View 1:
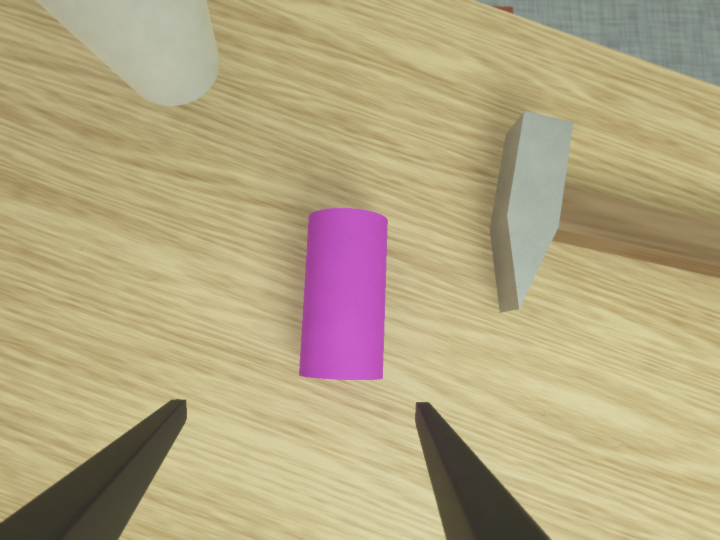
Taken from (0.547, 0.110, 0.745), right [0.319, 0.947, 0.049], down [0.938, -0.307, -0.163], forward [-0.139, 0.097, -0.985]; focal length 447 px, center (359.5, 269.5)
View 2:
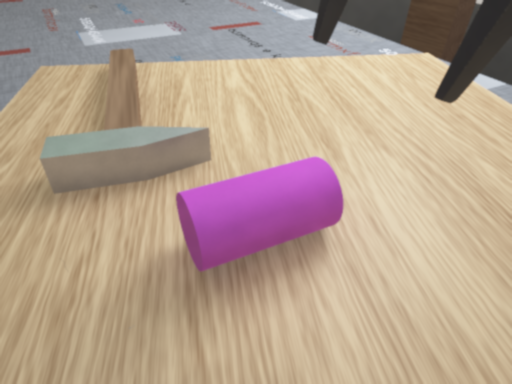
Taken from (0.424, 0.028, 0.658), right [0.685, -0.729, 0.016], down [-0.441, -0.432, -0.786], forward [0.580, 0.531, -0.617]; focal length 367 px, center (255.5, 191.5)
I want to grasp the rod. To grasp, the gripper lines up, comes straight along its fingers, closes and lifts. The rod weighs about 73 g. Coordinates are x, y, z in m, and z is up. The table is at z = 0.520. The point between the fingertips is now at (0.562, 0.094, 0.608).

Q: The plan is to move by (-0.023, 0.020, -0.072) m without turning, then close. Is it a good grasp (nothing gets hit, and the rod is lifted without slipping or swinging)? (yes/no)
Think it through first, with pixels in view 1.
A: Open fingertips: (267, 323) and (412, 326)
Their height above the table: 0.016 m
Way in: clear.
The fingers overlap it by 0.024 m from their tips.
Width at the pads: 0.037 m
Once gripped, the pads press on it head-on.
Weight: about 73 g
Center of mass: (344, 295)
The pads can hold that.
Answer: yes
